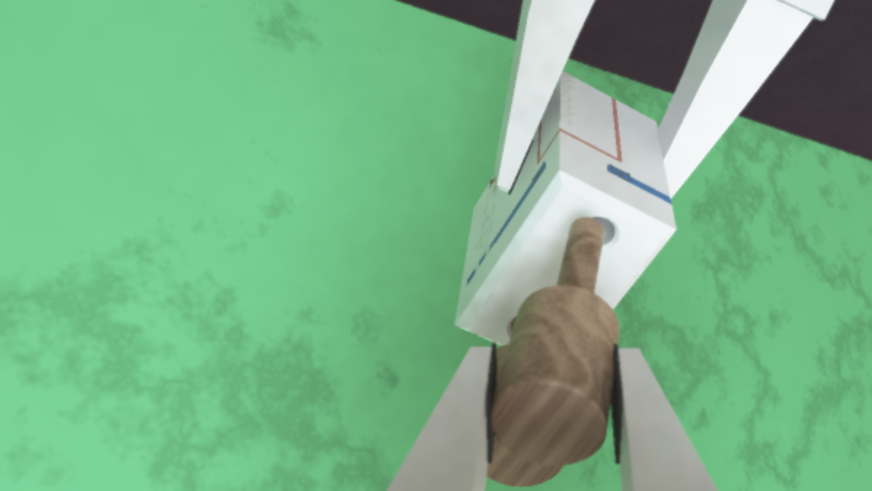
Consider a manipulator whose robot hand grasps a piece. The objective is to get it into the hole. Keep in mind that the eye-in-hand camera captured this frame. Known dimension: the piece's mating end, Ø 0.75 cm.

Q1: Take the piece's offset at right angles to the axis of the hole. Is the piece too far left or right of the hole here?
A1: left
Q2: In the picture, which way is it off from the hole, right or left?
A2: left
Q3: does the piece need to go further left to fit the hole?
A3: no
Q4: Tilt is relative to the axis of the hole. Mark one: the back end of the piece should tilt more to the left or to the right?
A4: right
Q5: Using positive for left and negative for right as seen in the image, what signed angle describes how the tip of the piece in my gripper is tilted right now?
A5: -8°
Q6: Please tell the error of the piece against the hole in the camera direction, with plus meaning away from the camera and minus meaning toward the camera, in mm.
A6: -6.8 mm
